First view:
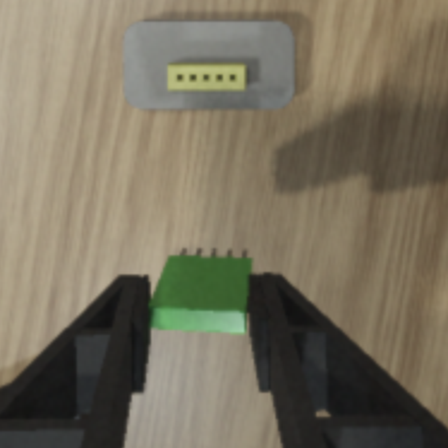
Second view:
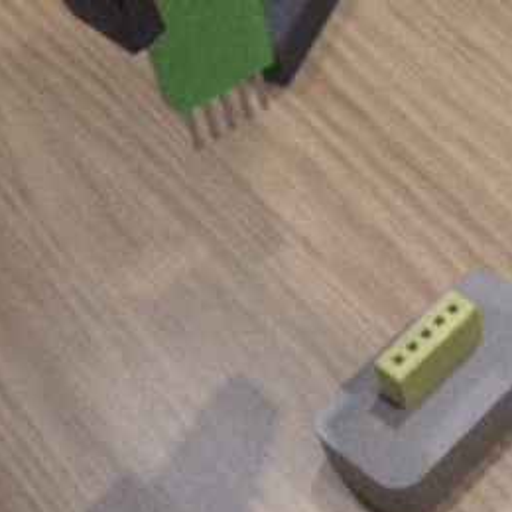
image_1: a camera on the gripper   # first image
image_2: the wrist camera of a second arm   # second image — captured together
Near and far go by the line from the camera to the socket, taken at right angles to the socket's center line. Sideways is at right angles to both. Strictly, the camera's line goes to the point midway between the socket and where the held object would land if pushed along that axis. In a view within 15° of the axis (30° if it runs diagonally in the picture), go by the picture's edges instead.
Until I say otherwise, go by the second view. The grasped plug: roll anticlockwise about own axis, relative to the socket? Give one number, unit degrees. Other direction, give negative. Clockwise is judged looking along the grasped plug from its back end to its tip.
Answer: 1
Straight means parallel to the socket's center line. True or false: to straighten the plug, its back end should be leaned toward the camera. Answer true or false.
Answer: true
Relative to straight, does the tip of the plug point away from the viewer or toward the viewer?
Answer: toward
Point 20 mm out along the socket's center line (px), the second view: [408, 262]
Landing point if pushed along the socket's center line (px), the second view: [274, 233]
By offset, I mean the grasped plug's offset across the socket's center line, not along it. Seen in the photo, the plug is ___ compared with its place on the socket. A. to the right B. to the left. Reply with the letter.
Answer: B
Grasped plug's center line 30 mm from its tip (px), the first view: [198, 312]
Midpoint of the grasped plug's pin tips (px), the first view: [214, 250]
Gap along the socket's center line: 26.4 mm
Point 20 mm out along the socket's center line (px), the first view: [208, 85]
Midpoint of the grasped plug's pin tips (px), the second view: [233, 128]
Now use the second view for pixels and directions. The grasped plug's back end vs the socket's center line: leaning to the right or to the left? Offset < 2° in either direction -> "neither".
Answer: Right
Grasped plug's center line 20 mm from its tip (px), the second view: [201, 15]
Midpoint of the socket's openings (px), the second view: [425, 333]
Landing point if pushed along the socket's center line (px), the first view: [211, 219]
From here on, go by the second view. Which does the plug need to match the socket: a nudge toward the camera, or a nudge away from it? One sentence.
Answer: It needs a nudge toward the camera.
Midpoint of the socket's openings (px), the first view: [206, 77]
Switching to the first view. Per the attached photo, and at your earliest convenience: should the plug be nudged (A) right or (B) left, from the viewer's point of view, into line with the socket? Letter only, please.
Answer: B
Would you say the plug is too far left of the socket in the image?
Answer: No
